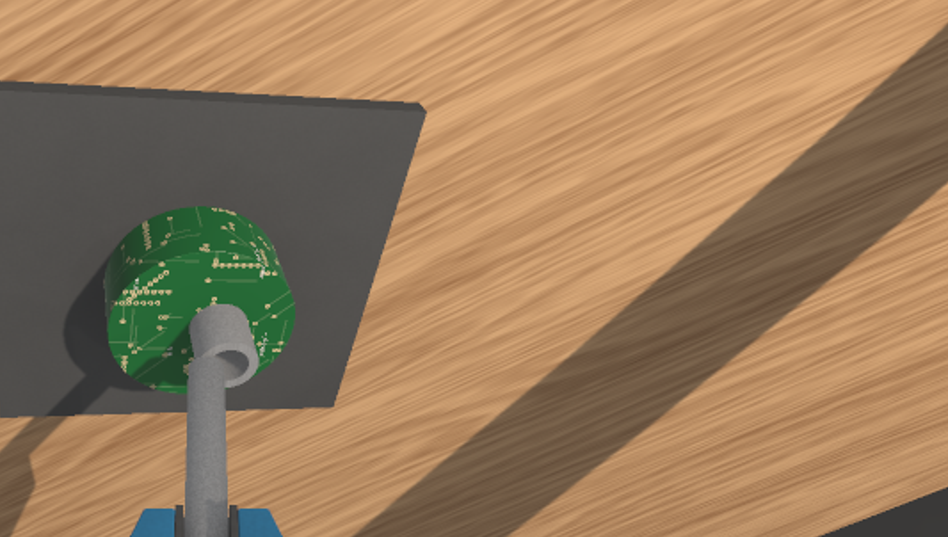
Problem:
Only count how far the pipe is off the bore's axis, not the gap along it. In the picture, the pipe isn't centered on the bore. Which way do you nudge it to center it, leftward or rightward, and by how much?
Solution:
Rightward, 4.7 mm
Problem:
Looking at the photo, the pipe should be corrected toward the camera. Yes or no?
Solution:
No
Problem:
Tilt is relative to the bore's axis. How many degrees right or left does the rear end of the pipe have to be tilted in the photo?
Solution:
8.6° right.
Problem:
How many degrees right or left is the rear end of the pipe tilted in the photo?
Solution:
8.6° left.
